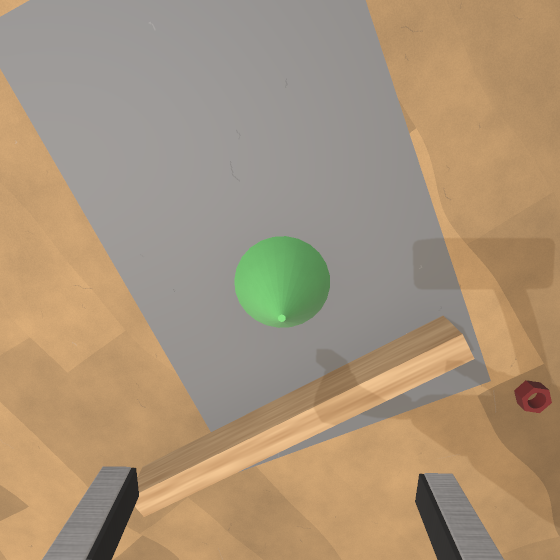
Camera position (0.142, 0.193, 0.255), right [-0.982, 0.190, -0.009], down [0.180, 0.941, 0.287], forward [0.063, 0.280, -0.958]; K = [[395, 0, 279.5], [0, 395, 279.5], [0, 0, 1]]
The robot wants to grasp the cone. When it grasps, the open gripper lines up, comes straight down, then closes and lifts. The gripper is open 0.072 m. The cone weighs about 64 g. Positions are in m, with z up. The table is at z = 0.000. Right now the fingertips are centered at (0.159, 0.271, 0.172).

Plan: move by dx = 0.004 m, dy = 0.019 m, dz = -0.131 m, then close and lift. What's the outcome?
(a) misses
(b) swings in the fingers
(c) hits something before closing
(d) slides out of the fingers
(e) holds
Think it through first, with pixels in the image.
Open fingertips: (218, 336) and (340, 338)
Their height above the table: 0.041 m
Way in: clear.
Between the pads: nothing. They close 0.004 m to the side of it.
Answer: a

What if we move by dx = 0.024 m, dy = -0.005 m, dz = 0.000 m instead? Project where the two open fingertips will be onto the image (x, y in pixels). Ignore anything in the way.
(43, 479) and (321, 485)

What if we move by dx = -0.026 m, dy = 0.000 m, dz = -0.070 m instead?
(254, 344) and (423, 347)
